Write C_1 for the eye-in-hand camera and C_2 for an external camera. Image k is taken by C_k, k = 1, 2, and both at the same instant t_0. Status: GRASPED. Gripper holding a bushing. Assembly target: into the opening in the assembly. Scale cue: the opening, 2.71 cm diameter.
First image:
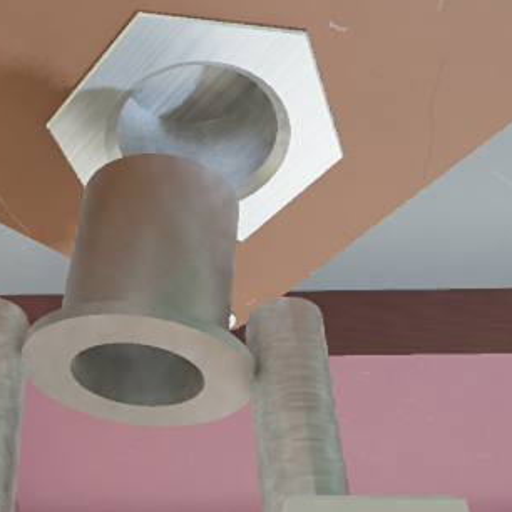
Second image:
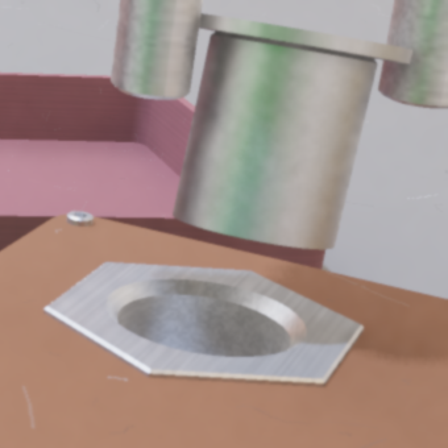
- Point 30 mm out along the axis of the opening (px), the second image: (235, 130)
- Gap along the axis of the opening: 13.6 mm
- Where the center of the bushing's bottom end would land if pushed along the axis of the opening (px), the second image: (238, 310)
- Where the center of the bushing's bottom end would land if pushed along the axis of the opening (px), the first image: (159, 152)
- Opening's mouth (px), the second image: (205, 315)
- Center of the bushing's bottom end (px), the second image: (252, 230)
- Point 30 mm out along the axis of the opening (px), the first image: (205, 273)
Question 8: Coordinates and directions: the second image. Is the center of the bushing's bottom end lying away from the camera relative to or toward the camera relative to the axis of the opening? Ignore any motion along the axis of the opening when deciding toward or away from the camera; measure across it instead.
Away
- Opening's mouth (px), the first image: (197, 142)
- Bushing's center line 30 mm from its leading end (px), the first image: (137, 371)
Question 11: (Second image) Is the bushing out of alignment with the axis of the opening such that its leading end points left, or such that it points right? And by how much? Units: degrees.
Left, 3°
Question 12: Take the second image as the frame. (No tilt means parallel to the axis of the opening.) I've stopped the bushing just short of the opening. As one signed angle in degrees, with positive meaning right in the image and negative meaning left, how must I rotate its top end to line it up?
-3°
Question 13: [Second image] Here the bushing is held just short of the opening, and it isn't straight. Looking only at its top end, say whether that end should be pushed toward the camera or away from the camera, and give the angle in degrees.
Toward the camera, 11°
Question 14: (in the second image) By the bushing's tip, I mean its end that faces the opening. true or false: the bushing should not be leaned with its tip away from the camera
false
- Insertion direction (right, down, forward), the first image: [0.00, -0.79, 0.61]
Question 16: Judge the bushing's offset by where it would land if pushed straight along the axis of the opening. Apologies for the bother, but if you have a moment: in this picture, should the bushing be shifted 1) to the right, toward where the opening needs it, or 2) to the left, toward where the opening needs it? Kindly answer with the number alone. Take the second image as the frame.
2
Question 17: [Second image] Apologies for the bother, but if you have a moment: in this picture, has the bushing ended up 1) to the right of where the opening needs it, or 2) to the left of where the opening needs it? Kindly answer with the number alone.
1
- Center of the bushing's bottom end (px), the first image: (161, 207)
